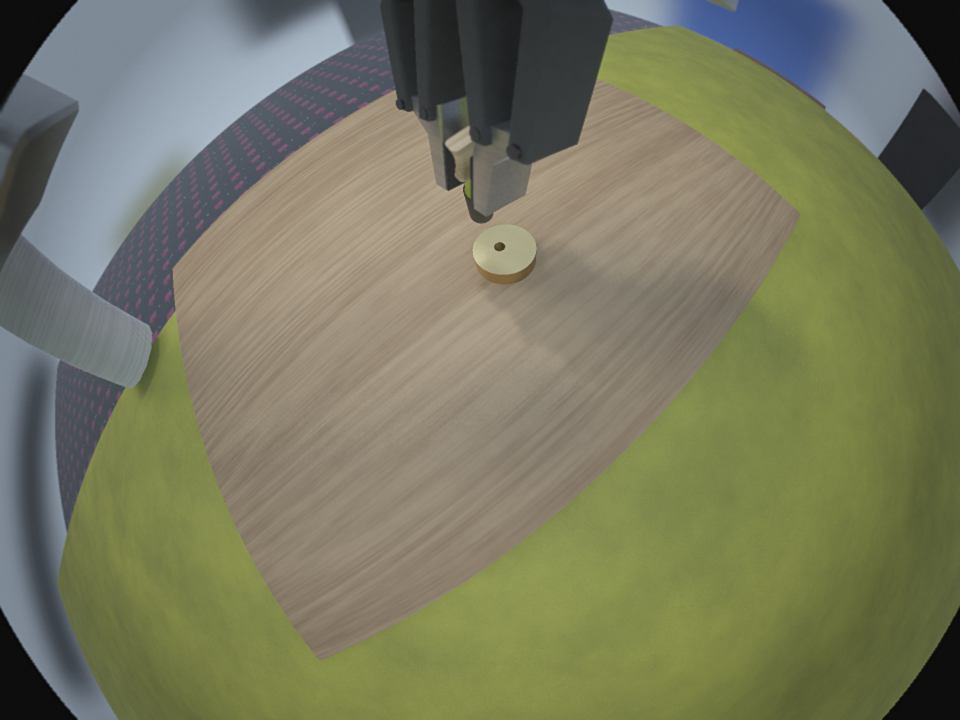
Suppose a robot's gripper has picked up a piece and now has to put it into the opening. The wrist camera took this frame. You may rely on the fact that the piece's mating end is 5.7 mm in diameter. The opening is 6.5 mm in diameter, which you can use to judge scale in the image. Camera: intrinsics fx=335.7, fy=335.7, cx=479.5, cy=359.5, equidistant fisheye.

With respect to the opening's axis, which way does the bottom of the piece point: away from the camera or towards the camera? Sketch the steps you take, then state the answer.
If it were straight, the piece would be seen about 43° from end-on
It's seen about 22° from end-on
Its tail end leans 43 - 22 = 21° towards the camera, so its bottom points away from the camera
So: away
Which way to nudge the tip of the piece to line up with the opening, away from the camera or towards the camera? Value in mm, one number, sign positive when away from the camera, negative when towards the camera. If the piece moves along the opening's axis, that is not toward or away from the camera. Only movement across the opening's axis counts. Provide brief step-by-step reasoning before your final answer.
Bottom at (482, 219), opening at (499, 246)
Gap along the axis ≈ 23.9 mm
Pushed straight in, it lands at (488, 247)
Its miss has a component of 1.2 px away from the camera
Scale that way ≈ 1.39 px/mm
Offset = 1.2 / 1.39 = 0.9 mm
So: -0.9
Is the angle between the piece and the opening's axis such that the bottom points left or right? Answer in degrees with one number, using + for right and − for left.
-1
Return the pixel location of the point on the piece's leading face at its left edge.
(477, 220)
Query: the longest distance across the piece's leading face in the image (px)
11 px
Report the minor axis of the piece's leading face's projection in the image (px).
10 px
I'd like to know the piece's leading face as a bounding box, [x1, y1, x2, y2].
[477, 214, 488, 224]
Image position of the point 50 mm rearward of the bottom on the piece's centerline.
(473, 170)
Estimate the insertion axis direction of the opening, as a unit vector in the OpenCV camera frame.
[0.13, 0.31, 0.94]
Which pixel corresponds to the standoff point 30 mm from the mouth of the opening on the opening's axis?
(494, 210)
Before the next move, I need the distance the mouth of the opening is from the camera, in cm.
19.1 cm
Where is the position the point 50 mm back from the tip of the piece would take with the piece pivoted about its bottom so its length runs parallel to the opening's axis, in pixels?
(466, 139)
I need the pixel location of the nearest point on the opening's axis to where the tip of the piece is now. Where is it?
(495, 218)
